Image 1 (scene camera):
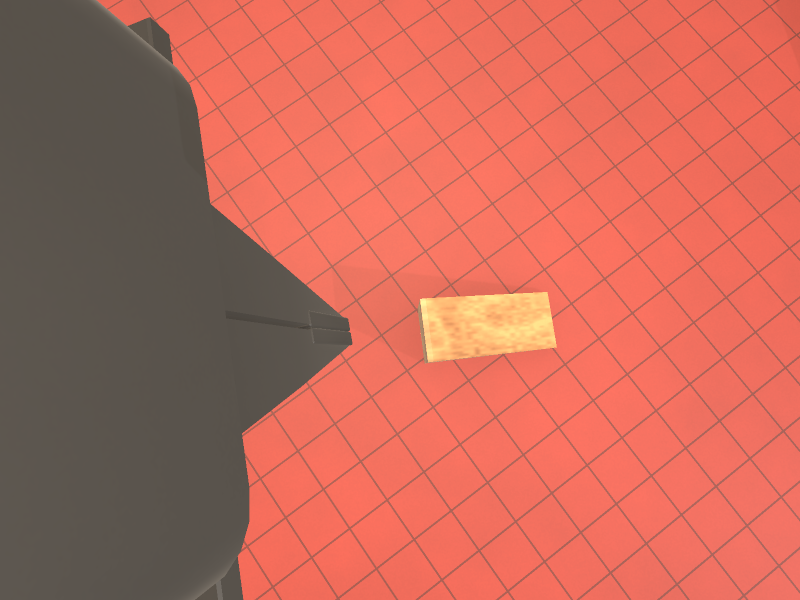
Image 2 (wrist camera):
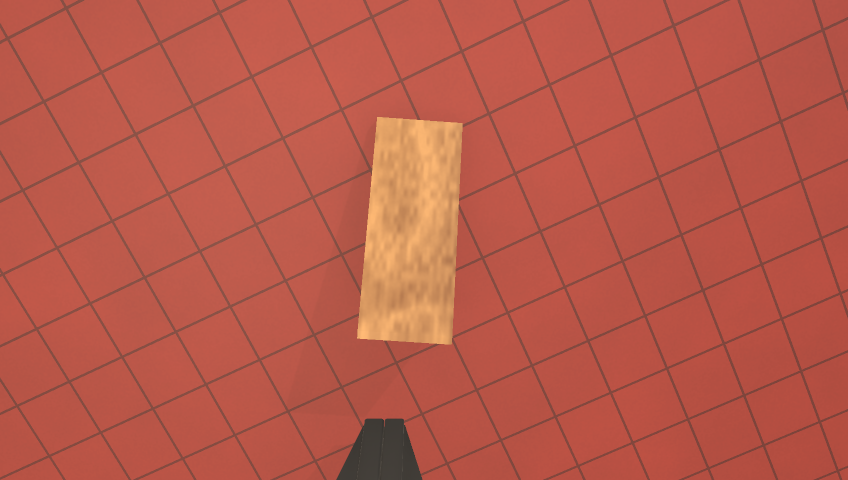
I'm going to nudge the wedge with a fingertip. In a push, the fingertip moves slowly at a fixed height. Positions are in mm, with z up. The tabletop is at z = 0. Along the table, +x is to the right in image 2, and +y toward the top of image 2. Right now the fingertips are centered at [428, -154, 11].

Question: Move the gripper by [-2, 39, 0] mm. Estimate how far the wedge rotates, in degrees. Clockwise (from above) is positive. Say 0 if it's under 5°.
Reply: 7

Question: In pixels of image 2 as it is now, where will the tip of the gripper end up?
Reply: [375, 295]

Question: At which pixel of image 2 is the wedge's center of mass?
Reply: [411, 248]

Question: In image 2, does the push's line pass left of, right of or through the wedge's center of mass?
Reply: Left of it
